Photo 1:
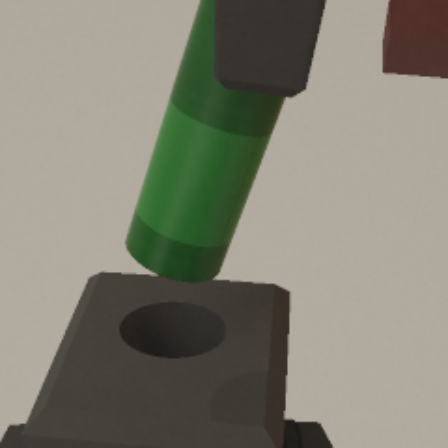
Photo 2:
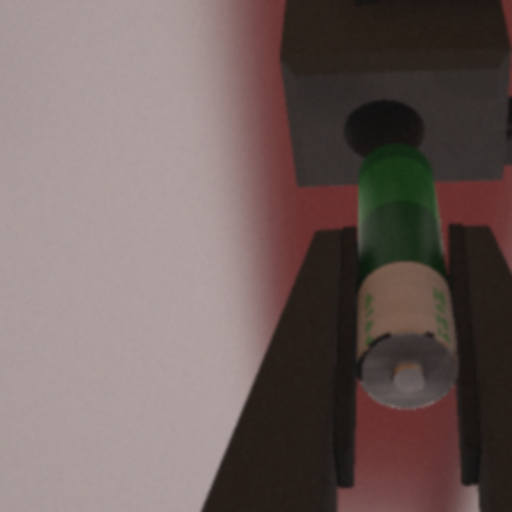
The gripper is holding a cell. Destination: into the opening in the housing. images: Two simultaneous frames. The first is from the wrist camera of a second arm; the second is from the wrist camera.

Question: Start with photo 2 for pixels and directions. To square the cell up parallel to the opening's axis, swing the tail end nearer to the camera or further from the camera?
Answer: further
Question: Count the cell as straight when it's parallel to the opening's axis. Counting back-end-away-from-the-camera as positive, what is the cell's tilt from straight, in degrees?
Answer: -16 degrees
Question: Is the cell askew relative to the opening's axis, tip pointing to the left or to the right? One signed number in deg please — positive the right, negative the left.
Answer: -1
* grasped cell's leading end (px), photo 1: [172, 256]
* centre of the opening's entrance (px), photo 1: [173, 328]
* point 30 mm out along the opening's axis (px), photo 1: [174, 67]
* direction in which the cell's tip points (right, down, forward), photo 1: [-0.26, 0.72, 0.65]
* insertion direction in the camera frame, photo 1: [0.02, 0.78, 0.62]
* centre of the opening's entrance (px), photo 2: [384, 131]
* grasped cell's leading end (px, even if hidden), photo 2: [395, 176]
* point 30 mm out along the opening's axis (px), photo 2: [388, 286]
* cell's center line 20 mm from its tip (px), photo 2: [400, 249]
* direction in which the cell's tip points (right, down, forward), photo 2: [0.03, -0.53, 0.85]
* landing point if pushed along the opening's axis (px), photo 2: [393, 130]
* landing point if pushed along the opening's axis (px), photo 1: [171, 335]
